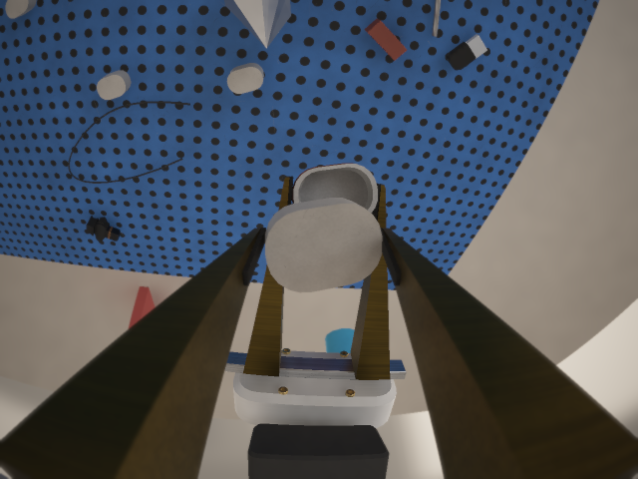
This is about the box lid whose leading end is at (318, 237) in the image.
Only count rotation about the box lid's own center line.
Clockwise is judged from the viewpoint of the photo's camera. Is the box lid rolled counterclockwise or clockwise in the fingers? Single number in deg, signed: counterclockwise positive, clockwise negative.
8
